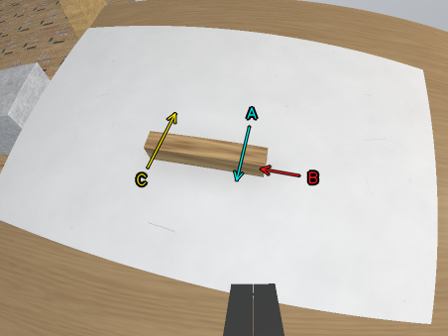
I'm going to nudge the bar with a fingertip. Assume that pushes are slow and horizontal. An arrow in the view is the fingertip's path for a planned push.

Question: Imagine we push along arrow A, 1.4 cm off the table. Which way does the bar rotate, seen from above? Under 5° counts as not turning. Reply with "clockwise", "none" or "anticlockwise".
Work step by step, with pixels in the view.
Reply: The push goes from (249, 126) to (236, 180).
In the view, it goes mostly down.
The center of mass is at (205, 153).
The push's line passes right of the center of mass.
Pushing down, right of the center of mass, turns it clockwise.
Answer: clockwise
